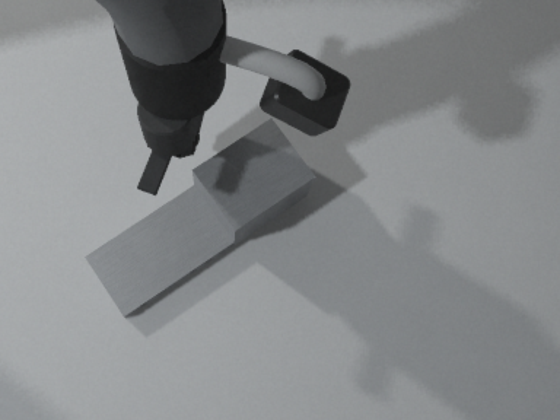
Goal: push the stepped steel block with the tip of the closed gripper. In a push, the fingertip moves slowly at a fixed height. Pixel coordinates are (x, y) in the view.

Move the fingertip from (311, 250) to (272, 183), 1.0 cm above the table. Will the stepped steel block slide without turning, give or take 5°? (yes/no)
no
